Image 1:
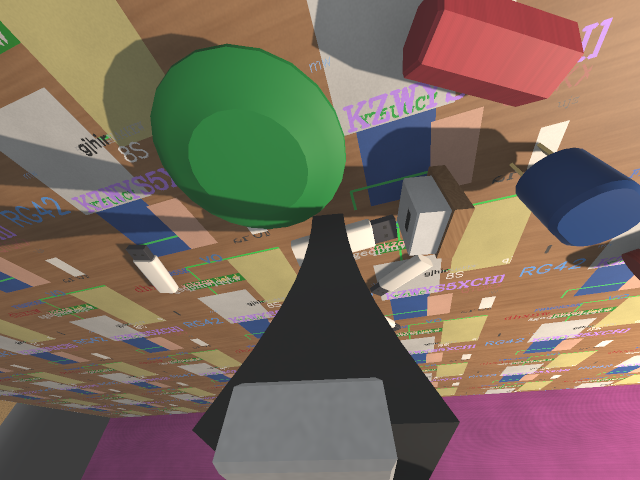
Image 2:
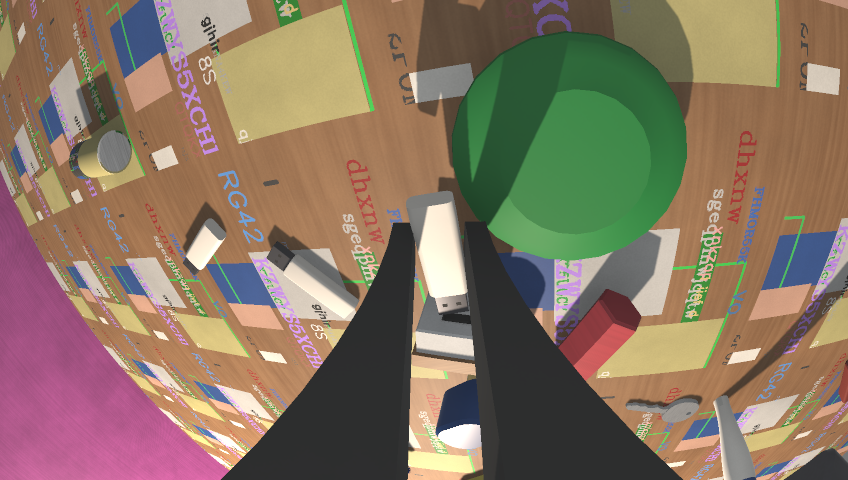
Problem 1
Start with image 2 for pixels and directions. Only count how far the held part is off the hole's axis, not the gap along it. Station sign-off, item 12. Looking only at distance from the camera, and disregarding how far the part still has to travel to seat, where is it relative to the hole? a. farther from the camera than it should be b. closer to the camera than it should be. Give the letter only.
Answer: b

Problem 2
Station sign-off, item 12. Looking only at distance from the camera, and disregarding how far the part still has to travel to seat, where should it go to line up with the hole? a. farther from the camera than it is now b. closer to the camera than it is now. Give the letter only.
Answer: a

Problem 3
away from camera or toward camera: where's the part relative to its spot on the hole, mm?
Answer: toward camera, 1.2 mm

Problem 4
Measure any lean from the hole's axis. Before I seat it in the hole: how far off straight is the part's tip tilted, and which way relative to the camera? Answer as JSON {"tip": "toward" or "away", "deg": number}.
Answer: {"tip": "away", "deg": 6}

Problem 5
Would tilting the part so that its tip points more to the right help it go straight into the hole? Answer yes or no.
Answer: no

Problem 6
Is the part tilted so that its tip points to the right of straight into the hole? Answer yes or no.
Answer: yes

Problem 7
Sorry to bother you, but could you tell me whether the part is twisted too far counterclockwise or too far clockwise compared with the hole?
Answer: Counterclockwise

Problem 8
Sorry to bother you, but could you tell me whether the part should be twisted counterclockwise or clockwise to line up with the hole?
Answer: Clockwise

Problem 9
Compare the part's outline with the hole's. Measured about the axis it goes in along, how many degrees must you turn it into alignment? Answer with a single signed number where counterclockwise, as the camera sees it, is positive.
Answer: -12 degrees

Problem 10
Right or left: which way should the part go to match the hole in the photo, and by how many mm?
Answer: Right, 1.7 mm

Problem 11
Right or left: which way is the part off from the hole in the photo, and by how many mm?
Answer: Left, 1.7 mm
